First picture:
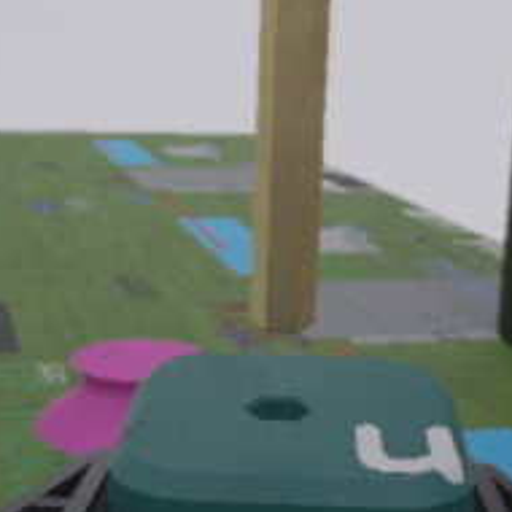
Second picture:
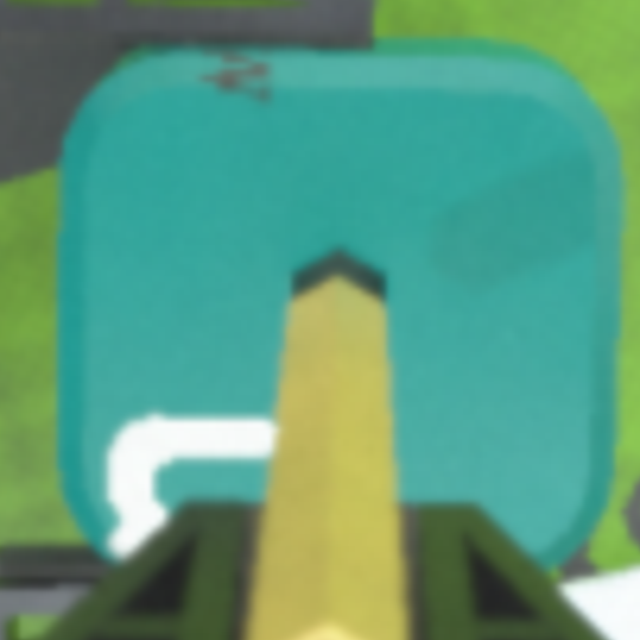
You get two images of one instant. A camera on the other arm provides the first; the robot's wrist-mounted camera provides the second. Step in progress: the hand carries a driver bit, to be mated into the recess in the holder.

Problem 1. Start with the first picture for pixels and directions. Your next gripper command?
It's lined up and straight, so push it straight in.
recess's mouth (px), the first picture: (278, 407)
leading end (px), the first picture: (282, 325)
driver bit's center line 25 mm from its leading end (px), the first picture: (292, 73)
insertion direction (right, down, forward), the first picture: [-0.05, 0.96, 0.27]
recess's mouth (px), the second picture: (337, 302)
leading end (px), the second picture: (336, 329)
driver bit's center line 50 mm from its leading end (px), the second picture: (330, 556)
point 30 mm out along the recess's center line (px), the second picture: (336, 405)
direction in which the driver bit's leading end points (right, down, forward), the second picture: [-0.03, -0.12, 0.99]
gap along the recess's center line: 9 mm
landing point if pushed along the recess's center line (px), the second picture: (336, 302)
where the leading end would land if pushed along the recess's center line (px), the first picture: (278, 408)
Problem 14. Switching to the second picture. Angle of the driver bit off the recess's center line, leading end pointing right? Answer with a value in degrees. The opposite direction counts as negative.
+0.1
